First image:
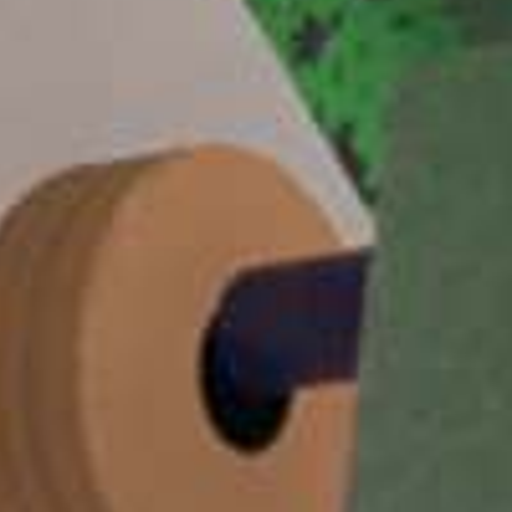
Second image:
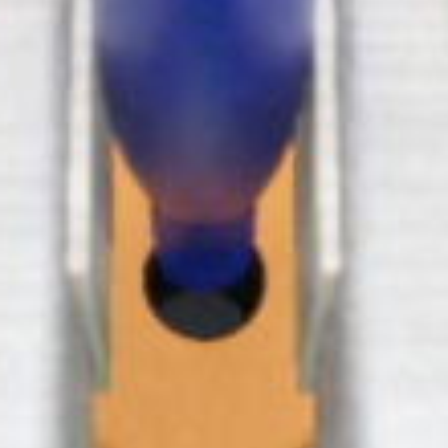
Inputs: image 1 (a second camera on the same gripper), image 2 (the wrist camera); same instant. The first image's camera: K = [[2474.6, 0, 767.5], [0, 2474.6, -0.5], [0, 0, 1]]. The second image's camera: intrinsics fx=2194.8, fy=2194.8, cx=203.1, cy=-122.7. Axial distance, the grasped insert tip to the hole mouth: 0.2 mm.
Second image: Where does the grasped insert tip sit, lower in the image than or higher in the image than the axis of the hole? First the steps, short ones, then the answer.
Leading end at (203, 242), hole at (204, 278)
Gap along the axis ≈ 0.2 mm
Pushed straight in, it lands at (203, 243)
Its miss has a component of 35.2 px toward the top of the picture
Scale that way ≈ 18.43 px/mm
Offset = 35.2 / 18.43 = 1.9 mm
So: Higher
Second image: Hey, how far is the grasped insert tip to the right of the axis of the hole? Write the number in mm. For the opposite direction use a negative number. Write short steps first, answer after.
Leading end at (203, 242), hole at (204, 278)
Gap along the axis ≈ 0.2 mm
Pushed straight in, it lands at (203, 243)
Its miss has a component of 1.0 px to the left
Scale that way ≈ 18.64 px/mm
Offset = 1.0 / 18.64 = 0.1 mm
So: -0.1
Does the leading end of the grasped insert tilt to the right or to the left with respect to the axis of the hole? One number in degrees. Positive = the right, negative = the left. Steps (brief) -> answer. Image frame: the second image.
Leading end at (203, 242)
30 mm back along its center line: (203, 55)
If it were straight, that would be at (218, 68)
The difference has a component of 14.6 px to the left
At about 24.27 px/mm, that's 14.6 / 24.27 = 0.6 mm
Its rear end leans asin(0.6 / 30) = 1° that way, so its leading end points to the right
So: +1
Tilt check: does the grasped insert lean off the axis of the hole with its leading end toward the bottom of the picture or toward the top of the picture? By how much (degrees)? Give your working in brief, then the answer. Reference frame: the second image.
Leading end at (203, 242)
30 mm back along its center line: (203, 55)
If it were straight, that would be at (218, 68)
The difference has a component of 13.2 px toward the top of the picture
At about 23.14 px/mm, that's 13.2 / 23.14 = 0.6 mm
Its rear end leans asin(0.6 / 30) = 1° that way, so its leading end points toward the bottom of the picture
So: Down, 1°
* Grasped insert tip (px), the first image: (255, 331)
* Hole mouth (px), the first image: (247, 375)
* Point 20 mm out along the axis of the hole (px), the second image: (213, 179)
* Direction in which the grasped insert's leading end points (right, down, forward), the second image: [0.00, 0.41, 0.91]
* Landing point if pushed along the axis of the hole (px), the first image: (251, 331)
